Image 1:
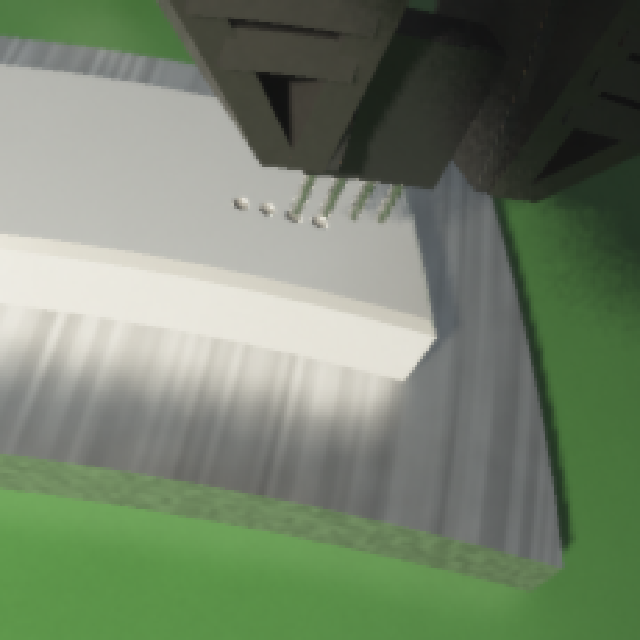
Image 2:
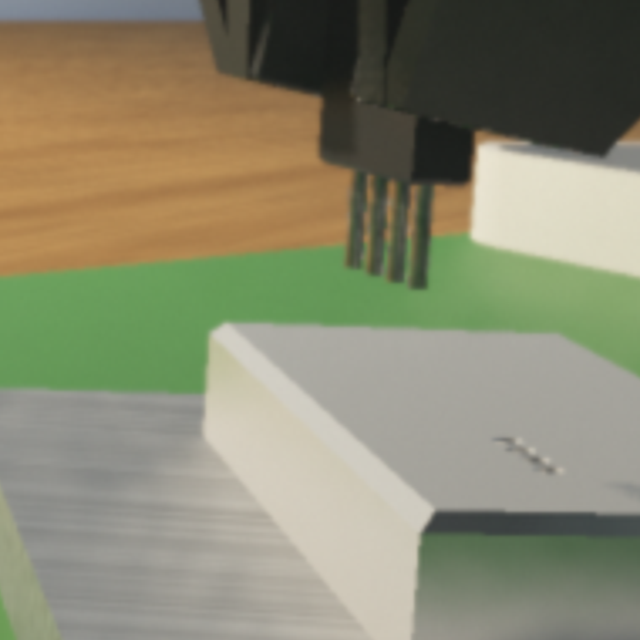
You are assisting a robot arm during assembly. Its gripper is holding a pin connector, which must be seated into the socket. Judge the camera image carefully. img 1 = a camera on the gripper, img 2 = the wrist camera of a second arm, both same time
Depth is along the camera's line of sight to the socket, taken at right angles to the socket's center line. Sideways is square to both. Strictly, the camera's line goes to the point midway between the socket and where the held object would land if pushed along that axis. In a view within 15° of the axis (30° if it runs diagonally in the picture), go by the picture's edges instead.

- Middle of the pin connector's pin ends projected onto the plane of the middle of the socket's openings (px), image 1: (302, 288)

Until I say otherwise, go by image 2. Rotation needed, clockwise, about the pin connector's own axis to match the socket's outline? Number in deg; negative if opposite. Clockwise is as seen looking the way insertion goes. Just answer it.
13

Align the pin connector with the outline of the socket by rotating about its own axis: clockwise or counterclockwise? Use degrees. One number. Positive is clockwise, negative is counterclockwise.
13
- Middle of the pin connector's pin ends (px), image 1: (338, 215)

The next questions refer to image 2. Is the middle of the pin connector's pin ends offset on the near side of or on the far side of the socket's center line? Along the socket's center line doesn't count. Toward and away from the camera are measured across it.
Near side

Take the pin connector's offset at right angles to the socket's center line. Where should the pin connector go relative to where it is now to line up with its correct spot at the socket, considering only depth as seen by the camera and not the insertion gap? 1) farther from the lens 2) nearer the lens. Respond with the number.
1
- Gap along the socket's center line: 9.7 mm
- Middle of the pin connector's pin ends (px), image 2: (384, 278)
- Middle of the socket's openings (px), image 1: (280, 212)
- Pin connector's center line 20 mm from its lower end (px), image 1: (429, 26)
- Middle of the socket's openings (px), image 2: (527, 454)
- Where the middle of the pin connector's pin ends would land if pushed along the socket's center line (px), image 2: (371, 455)

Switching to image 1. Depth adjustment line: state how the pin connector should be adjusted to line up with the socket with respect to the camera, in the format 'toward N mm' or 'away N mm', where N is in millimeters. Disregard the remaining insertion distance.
away 8.2 mm

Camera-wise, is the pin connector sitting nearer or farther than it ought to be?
nearer
